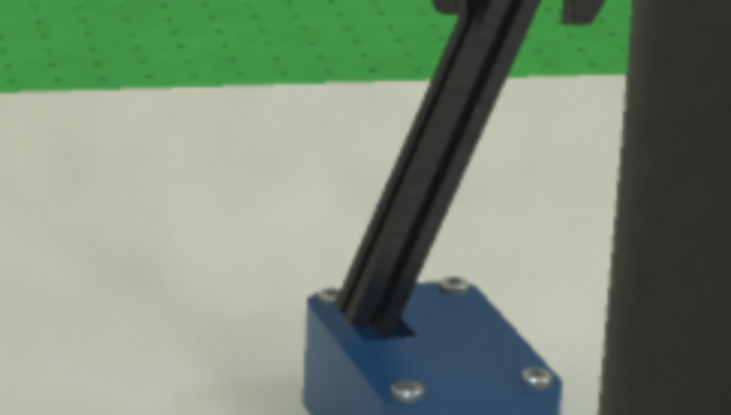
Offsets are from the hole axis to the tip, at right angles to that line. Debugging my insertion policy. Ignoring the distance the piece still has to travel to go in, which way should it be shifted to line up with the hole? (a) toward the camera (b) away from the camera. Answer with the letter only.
b

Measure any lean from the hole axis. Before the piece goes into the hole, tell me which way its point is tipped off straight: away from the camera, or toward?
Toward

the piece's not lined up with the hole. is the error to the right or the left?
to the left

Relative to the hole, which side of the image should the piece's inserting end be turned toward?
Right

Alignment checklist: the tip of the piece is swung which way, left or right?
left

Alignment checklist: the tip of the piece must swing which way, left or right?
right
